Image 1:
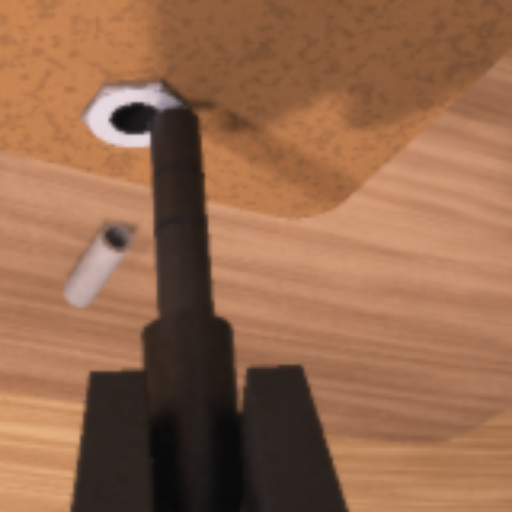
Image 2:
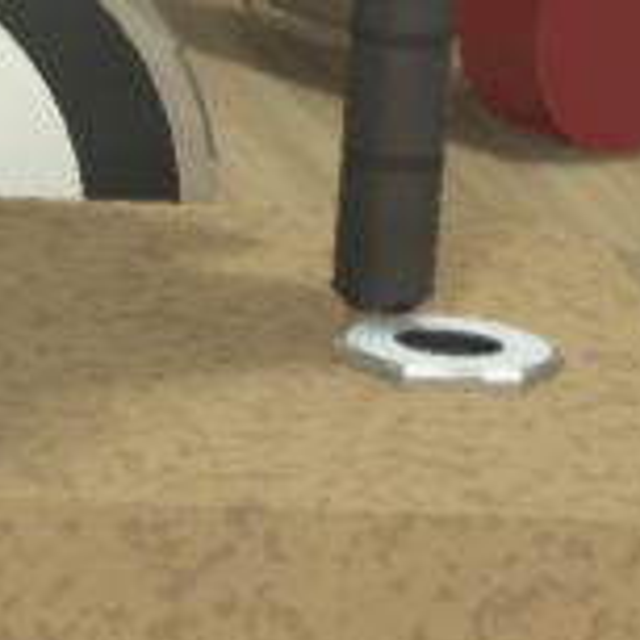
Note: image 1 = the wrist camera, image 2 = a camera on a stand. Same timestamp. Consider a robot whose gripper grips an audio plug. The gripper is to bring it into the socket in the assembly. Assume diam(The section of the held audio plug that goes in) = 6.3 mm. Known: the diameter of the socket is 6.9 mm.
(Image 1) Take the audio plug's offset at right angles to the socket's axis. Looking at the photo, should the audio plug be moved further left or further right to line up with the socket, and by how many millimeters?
Further left, 4.8 mm

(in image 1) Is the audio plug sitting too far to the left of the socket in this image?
No

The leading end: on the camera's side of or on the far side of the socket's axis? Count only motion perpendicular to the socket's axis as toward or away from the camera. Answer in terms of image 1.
Camera's side

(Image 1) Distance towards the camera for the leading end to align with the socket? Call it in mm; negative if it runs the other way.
-1.7

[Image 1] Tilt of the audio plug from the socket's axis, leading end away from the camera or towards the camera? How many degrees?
0°
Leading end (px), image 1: (174, 117)
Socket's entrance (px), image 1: (136, 118)
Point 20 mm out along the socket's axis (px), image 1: (141, 254)
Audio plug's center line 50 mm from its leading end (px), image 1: (196, 504)
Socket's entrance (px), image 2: (449, 343)
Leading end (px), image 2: (381, 305)
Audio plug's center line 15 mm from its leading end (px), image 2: (399, 63)
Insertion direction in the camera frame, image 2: [-0.09, 0.92, 0.37]
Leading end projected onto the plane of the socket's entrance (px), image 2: (380, 326)
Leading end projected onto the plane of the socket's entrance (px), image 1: (173, 109)

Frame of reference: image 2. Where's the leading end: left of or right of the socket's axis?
Left

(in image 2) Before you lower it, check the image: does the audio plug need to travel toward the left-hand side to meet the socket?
No
